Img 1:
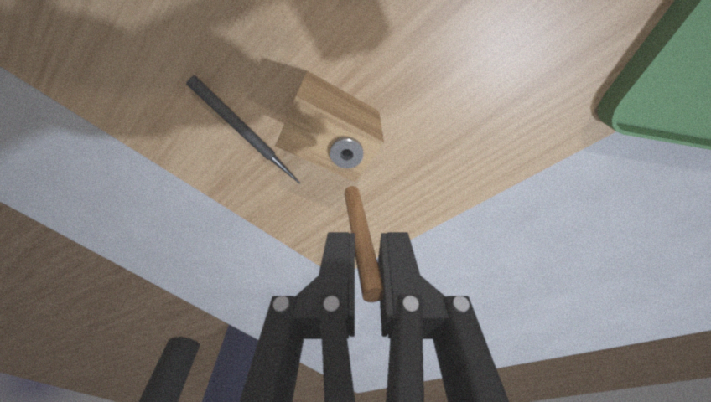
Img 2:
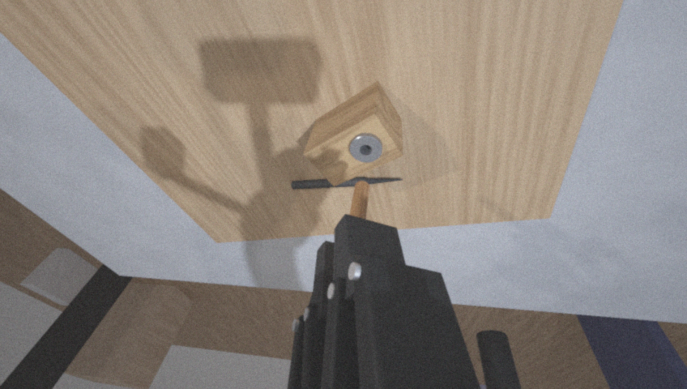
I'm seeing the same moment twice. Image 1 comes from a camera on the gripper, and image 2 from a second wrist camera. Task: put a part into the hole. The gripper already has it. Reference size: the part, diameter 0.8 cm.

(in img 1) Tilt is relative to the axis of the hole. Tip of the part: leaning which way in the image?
Left

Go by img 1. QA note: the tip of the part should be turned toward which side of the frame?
Right

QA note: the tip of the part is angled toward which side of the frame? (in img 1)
Left

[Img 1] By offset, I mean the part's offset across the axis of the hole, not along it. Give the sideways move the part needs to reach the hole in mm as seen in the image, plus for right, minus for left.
-3.5 mm

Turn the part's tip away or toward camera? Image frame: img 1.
toward
